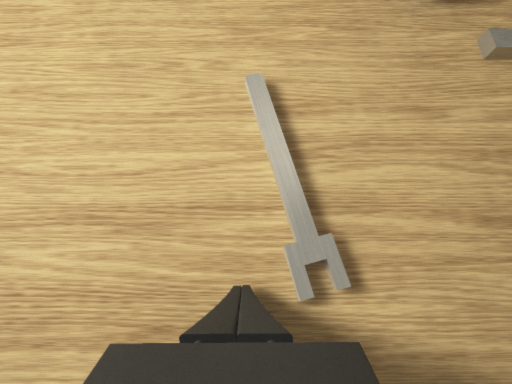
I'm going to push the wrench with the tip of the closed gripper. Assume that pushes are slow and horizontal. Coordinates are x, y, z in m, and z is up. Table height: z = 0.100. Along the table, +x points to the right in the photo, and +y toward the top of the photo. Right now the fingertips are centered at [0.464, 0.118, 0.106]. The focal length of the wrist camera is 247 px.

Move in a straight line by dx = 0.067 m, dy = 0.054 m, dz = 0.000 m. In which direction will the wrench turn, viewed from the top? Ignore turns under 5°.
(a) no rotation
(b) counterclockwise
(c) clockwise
b
